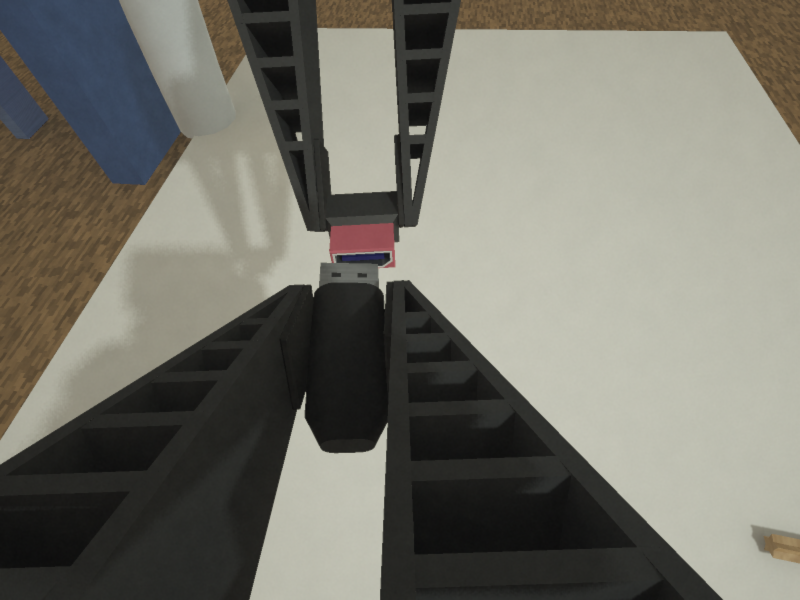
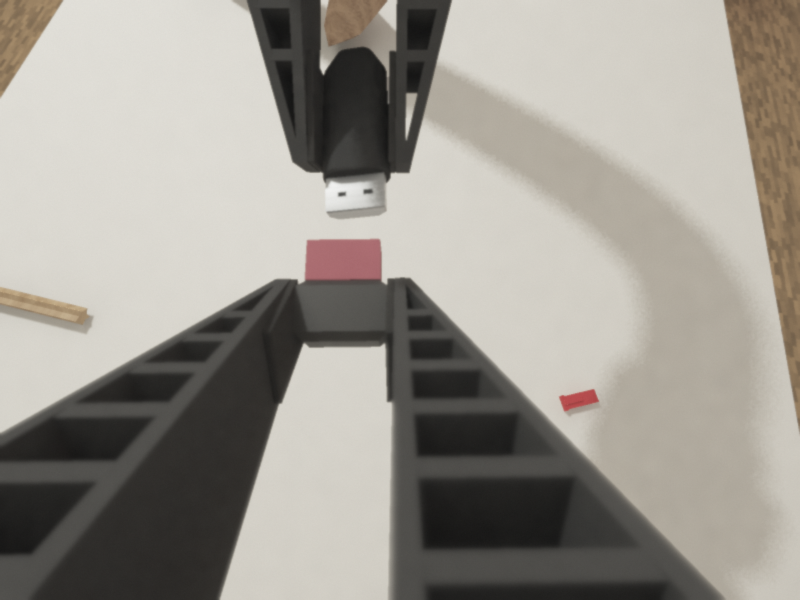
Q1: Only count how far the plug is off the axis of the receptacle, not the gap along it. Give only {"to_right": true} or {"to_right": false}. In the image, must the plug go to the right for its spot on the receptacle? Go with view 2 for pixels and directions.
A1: {"to_right": false}

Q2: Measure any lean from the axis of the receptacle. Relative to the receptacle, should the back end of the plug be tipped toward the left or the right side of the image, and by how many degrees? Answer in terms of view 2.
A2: Toward the right side, 2 degrees

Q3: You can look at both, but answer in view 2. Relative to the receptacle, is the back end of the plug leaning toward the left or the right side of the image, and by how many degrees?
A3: Toward the left side, 2 degrees

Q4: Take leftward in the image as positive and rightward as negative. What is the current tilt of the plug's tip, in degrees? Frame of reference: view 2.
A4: -2°

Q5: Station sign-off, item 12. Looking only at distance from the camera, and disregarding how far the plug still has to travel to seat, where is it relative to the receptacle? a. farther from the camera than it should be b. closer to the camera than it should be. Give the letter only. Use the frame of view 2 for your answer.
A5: b

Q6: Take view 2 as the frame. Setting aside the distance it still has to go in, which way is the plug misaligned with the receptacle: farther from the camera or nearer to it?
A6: Nearer
